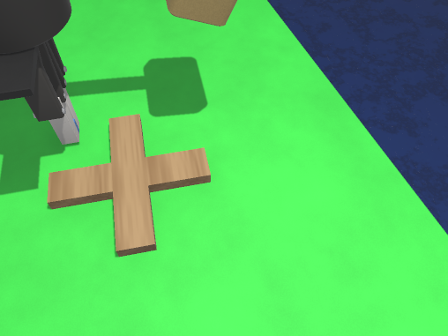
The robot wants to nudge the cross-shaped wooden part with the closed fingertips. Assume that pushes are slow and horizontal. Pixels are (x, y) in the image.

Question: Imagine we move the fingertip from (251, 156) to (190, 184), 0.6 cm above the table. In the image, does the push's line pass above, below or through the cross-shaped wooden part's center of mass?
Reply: Below it

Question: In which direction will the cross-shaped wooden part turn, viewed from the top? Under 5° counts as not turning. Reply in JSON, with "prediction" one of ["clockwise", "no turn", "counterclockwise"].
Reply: {"prediction": "clockwise"}
